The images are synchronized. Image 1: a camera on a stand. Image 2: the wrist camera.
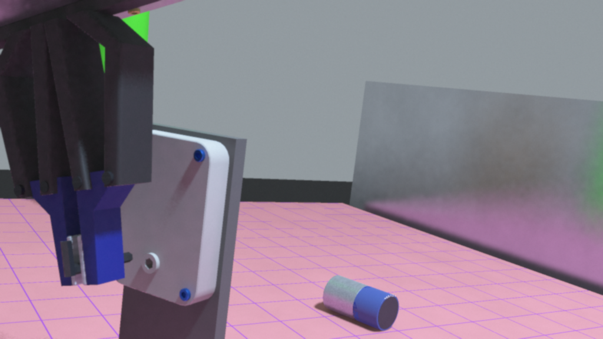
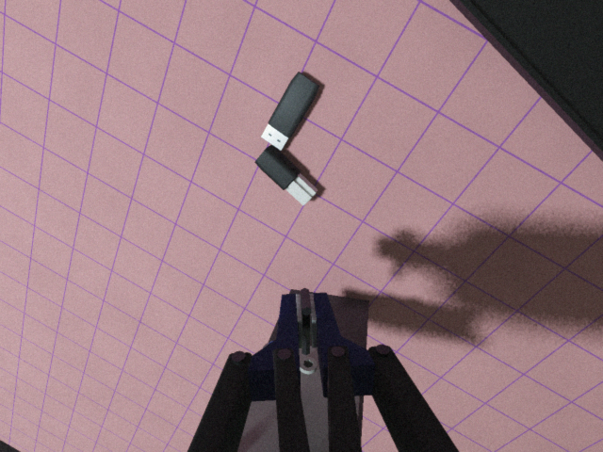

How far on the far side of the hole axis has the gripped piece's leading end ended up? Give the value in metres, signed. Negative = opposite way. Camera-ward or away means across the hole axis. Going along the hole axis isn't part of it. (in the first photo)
-0.0022
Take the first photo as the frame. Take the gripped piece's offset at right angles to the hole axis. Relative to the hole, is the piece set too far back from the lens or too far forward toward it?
Too far forward toward the lens, 2.2 mm.
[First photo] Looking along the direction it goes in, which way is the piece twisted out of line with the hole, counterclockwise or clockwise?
It's twisted 15.5° counterclockwise out of line.
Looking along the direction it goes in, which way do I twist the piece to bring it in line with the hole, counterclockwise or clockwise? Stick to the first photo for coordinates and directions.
Twist it 15.5° clockwise.
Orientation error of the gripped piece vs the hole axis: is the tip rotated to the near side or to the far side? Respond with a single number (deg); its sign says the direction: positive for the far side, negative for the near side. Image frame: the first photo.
1.7
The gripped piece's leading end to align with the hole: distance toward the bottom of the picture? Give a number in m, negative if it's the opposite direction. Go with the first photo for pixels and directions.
0.0044
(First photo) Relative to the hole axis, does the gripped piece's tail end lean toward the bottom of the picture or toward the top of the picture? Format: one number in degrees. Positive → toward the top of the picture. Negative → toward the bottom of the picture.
-0.9
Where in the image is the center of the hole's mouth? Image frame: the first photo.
x=148, y=263
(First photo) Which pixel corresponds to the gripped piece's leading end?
x=129, y=256
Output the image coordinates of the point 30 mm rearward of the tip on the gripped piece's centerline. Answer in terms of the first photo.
x=72, y=269
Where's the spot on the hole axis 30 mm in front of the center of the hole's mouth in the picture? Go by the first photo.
x=93, y=275
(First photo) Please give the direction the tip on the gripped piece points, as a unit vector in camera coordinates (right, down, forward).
[0.49, -0.05, 0.87]
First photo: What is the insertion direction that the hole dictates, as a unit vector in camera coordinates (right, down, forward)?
[0.52, -0.04, 0.86]
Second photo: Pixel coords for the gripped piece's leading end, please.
x=305, y=352
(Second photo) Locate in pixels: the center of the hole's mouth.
x=308, y=363
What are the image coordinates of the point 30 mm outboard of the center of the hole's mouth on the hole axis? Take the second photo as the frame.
x=309, y=313
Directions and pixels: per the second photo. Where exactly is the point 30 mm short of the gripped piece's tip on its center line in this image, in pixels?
x=305, y=297
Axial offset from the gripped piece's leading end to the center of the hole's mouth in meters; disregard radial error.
0.0120 m
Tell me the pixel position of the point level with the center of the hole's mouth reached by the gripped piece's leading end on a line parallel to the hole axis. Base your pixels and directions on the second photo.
x=305, y=371
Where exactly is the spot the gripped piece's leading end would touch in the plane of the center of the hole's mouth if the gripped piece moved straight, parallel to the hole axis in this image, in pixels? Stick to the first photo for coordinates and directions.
x=150, y=252
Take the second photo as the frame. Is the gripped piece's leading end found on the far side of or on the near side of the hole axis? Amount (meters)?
Near side, 0.0048 m
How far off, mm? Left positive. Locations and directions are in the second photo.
1.2 mm
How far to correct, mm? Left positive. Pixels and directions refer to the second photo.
-1.2 mm
